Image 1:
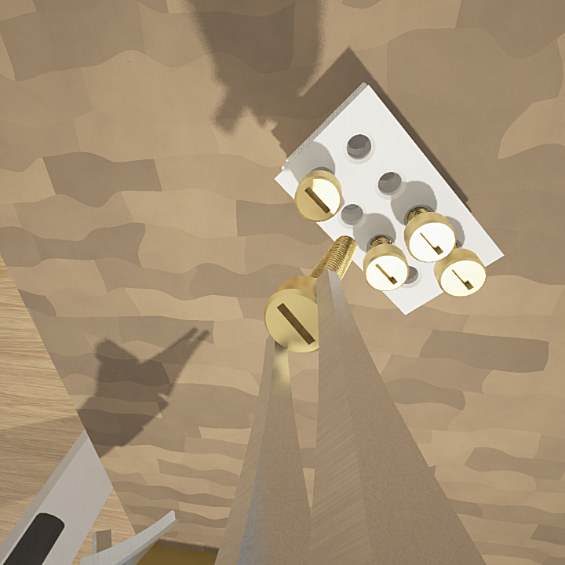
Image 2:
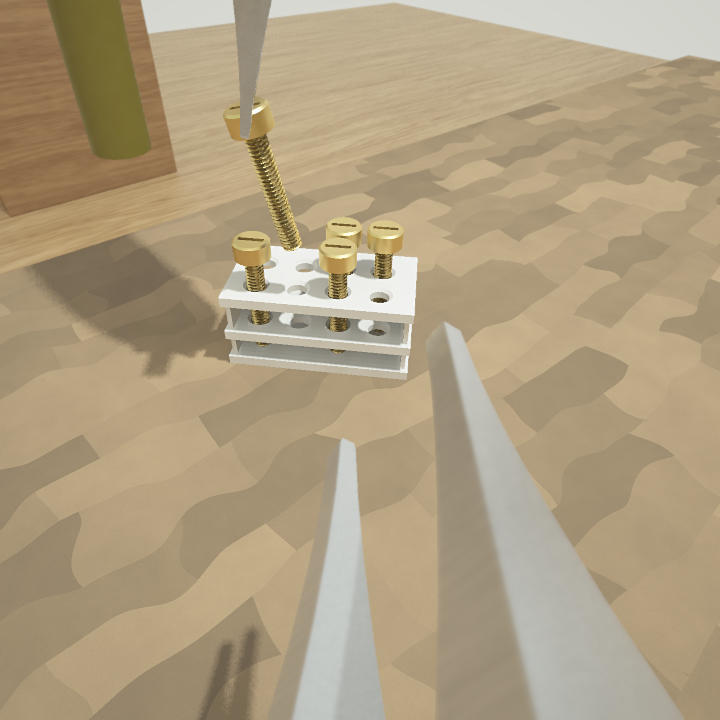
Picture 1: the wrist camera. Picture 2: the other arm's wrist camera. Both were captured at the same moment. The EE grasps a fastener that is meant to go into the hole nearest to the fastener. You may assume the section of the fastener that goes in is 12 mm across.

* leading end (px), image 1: (345, 246)
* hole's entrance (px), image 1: (352, 215)
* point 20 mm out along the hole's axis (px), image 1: (352, 229)
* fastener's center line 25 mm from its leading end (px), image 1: (334, 263)
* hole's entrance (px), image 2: (296, 287)
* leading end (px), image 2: (292, 246)
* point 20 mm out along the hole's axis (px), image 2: (295, 260)
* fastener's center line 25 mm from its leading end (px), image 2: (279, 207)
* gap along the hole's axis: 33 mm
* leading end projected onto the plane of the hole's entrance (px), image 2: (295, 292)
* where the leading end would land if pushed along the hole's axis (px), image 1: (345, 222)

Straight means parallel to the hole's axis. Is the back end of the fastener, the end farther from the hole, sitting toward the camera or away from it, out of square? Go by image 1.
Toward the camera

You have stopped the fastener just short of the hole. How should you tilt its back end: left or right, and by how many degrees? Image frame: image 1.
Right, 11°

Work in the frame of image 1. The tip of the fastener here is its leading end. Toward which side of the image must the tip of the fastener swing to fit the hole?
Left

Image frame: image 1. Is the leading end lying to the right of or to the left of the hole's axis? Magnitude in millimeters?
4 mm left

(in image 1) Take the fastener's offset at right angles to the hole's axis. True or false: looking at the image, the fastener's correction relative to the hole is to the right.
True

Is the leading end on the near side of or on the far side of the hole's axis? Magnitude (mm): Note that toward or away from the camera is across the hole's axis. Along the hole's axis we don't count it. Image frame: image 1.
4 mm to the far side

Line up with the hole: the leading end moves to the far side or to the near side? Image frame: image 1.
near side

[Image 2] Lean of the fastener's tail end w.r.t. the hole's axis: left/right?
left

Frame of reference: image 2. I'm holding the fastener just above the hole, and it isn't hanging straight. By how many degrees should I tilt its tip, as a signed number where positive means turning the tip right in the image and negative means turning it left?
-13°

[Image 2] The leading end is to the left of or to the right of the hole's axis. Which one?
left
